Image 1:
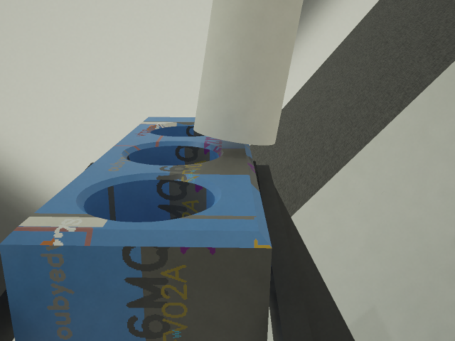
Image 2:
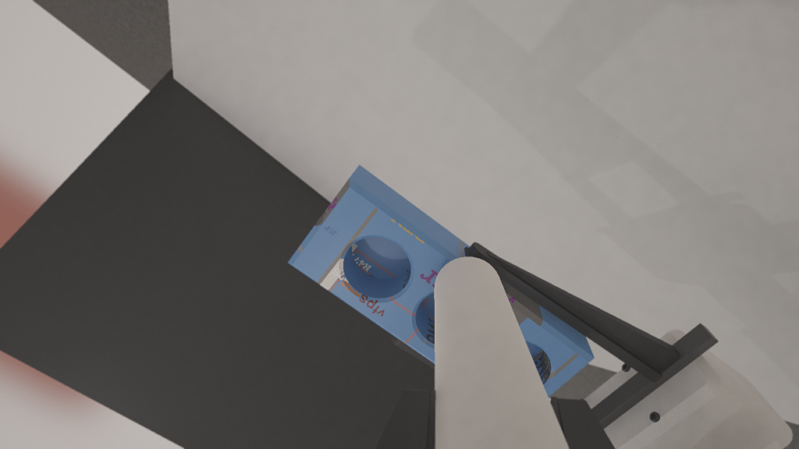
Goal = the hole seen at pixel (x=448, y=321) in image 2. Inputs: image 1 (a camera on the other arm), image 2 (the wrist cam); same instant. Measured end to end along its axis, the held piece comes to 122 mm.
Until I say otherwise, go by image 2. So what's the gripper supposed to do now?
Swing the held piece's back end 3.0° left and 8.8° away from the camera, pivoting on its tip. Move the held piece 8.2 mm left and 19.8 mm away from the camera. Then guide it straight in.
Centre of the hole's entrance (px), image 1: (173, 151)
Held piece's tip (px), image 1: (234, 135)
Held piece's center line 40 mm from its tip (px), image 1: (255, 15)
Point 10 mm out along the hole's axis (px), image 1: (172, 122)
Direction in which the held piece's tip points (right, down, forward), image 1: [-0.16, 0.96, 0.23]
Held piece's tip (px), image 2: (467, 288)
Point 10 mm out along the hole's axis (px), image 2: (448, 333)
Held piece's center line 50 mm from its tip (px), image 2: (478, 341)
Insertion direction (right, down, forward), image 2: [0.12, -0.37, 0.92]
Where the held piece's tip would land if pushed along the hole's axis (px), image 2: (467, 283)
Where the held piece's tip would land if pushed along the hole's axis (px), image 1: (234, 148)
